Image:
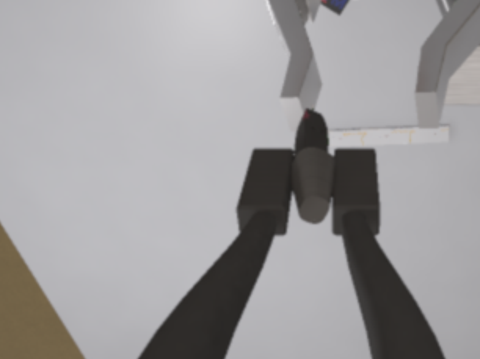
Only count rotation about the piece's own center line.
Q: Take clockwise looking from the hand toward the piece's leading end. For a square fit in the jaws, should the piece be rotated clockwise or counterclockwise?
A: counterclockwise
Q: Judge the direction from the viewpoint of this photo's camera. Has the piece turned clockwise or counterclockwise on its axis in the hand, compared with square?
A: clockwise
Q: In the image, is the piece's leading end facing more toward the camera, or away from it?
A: away
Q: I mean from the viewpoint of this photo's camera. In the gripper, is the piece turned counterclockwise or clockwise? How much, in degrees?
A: 25 deg clockwise
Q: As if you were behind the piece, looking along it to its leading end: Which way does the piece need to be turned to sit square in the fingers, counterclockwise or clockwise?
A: counterclockwise
